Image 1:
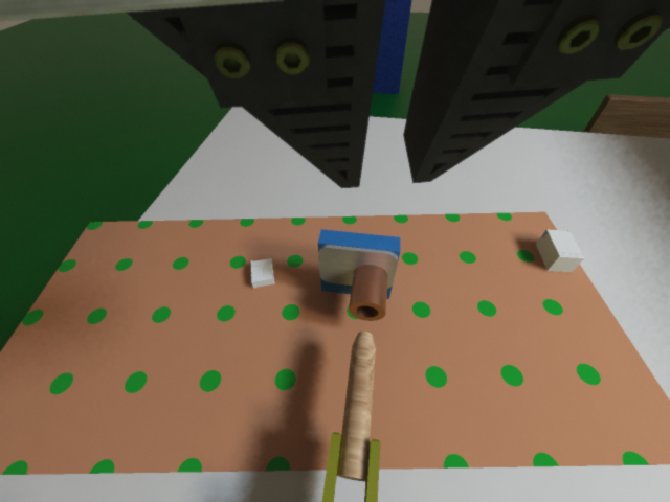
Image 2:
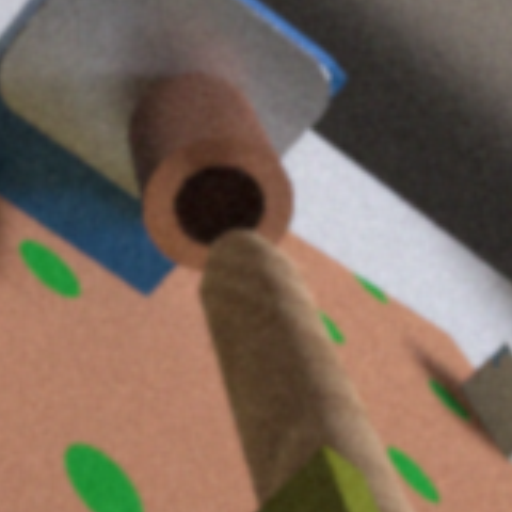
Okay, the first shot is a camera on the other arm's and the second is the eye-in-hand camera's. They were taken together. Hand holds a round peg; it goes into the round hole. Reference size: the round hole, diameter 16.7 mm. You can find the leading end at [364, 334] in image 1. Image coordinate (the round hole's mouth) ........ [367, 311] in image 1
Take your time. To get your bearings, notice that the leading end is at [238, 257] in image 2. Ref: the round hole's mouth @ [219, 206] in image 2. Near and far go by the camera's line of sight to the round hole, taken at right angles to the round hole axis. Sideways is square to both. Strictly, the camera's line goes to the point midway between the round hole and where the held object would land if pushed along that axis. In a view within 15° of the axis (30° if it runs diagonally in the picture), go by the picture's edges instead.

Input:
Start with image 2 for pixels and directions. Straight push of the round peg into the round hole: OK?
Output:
Yes. It's lined up and straight, so push it straight in.

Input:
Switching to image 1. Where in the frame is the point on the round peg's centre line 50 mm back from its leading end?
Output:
[357, 413]

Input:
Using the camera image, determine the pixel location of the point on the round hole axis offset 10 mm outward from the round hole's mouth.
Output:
[365, 324]

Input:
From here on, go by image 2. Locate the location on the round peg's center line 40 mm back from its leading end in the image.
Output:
[298, 418]

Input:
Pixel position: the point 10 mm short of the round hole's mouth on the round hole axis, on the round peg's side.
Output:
[229, 233]

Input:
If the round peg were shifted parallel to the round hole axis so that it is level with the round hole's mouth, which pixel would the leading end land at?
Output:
[219, 206]

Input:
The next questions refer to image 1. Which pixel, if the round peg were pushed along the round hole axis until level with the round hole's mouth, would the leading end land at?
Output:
[367, 311]
